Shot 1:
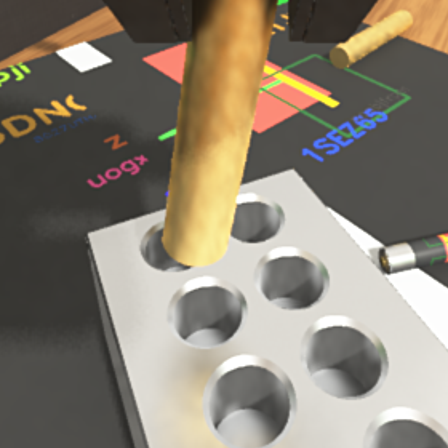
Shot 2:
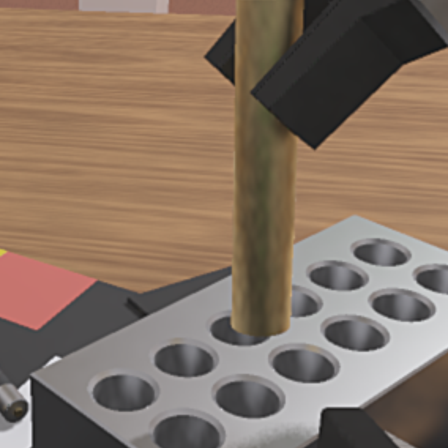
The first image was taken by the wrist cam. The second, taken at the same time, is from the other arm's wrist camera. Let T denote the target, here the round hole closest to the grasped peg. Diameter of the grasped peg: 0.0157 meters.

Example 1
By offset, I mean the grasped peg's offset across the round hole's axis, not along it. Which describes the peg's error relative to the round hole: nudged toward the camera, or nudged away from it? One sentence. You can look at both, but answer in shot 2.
It's nudged toward the camera.

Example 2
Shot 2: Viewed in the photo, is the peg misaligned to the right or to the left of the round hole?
Right

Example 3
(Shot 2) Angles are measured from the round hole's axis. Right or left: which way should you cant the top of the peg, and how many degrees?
Right, 5 degrees

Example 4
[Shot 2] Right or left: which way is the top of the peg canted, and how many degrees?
Left, 5 degrees

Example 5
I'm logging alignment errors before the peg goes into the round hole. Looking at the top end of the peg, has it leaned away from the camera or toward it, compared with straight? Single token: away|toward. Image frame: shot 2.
away
